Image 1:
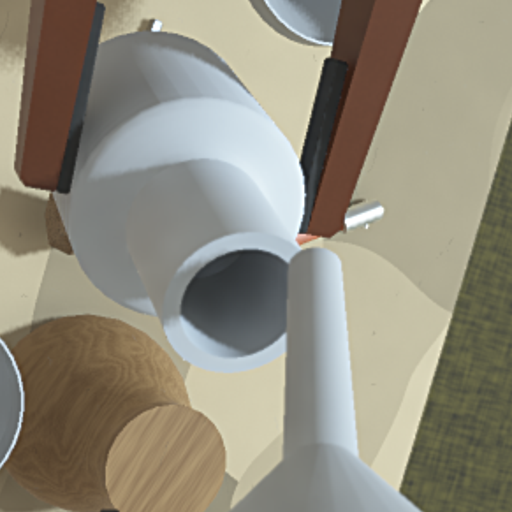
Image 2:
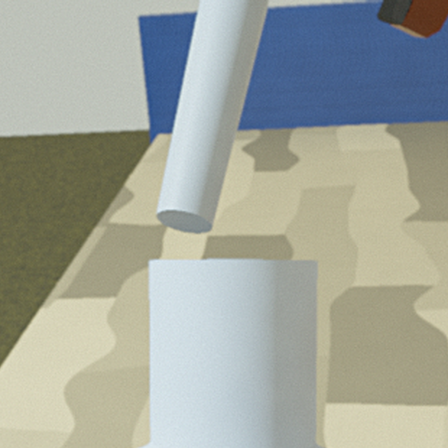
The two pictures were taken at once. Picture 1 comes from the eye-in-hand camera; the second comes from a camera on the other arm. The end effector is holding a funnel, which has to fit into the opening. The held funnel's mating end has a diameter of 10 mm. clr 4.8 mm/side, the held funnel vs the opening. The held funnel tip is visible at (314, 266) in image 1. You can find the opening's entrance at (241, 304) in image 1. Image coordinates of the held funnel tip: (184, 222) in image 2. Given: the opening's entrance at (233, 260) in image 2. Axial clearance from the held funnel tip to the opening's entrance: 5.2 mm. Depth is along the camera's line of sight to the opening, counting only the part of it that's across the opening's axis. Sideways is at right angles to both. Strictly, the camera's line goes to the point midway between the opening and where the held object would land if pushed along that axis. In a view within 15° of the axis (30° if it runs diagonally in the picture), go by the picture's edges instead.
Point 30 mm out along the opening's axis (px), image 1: (302, 414)
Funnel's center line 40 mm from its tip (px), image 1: (320, 481)
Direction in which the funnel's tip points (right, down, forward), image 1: [0.00, -0.75, 0.66]
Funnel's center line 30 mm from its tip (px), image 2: (227, 32)
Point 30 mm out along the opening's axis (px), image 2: (233, 55)
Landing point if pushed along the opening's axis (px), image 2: (184, 259)
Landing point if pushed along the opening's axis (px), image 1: (303, 250)
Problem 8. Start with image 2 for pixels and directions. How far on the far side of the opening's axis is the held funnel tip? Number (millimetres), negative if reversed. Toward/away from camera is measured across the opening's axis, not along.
-11
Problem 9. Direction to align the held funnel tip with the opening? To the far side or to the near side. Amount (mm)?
Far side, 11 mm
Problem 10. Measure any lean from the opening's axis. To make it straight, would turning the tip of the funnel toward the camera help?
No
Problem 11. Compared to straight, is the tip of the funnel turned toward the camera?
Yes
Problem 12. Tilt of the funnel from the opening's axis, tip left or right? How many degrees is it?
Left, 12°
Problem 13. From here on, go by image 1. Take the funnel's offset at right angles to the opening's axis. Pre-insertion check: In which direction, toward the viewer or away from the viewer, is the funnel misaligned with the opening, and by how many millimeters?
Toward the viewer, 2 mm
